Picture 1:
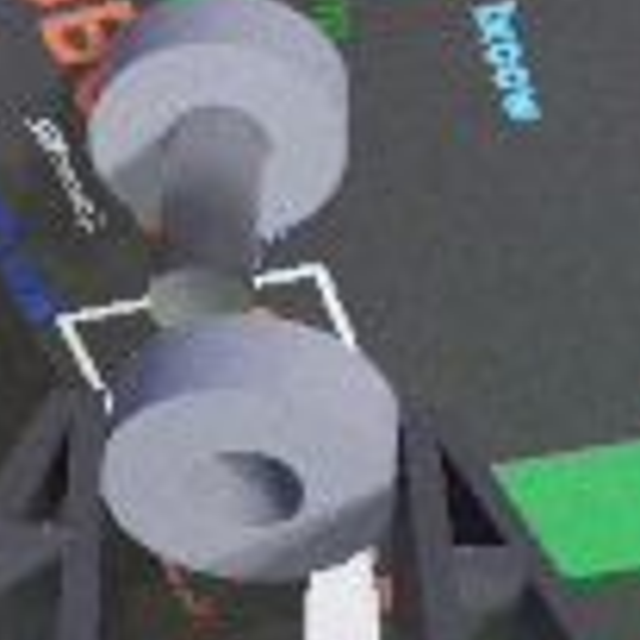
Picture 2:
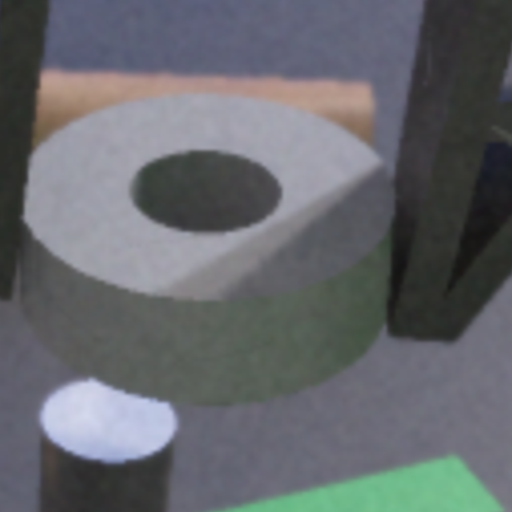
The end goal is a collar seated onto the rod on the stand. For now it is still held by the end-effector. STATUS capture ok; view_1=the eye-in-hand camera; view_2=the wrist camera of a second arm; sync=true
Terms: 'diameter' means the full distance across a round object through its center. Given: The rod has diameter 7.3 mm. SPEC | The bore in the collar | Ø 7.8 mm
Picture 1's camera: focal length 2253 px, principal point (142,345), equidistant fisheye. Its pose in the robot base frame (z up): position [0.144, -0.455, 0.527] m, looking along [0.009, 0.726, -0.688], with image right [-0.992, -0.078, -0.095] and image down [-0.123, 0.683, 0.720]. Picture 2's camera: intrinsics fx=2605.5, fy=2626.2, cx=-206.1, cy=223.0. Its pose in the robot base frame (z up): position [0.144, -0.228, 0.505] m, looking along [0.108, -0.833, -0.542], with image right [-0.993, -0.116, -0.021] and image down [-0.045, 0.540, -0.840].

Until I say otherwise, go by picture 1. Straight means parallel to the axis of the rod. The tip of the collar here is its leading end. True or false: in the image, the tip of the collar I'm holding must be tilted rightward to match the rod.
False

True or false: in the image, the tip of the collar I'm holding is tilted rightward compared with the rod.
True

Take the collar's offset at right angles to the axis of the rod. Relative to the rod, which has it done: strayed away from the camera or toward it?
away

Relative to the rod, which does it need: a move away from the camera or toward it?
toward

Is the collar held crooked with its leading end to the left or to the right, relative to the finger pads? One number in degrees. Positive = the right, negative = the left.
7

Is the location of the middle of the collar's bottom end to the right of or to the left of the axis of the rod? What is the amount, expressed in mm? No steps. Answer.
5 mm right
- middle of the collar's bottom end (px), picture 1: (256,412)
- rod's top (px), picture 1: (200,304)
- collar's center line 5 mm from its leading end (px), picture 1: (248,470)
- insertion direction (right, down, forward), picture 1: [0.10, -0.72, 0.69]
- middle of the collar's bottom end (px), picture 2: (202,297)
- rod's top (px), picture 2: (108,419)
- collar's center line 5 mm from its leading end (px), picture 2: (204,218)
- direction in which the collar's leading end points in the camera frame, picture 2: [0.06, 0.83, 0.55]
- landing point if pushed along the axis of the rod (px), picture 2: (191,429)
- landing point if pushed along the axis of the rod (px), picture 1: (264,318)
